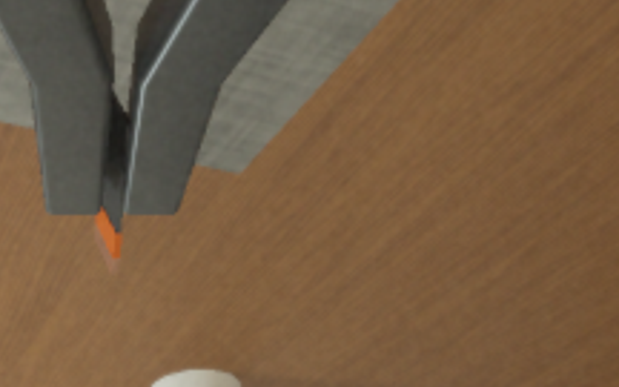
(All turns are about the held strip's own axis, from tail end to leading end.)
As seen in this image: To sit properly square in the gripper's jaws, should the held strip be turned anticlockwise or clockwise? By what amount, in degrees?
20 degrees clockwise

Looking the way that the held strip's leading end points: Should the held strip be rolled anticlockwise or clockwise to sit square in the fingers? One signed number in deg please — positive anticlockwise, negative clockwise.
-20

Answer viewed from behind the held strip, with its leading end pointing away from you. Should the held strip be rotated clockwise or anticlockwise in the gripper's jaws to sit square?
clockwise

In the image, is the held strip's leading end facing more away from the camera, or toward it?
away
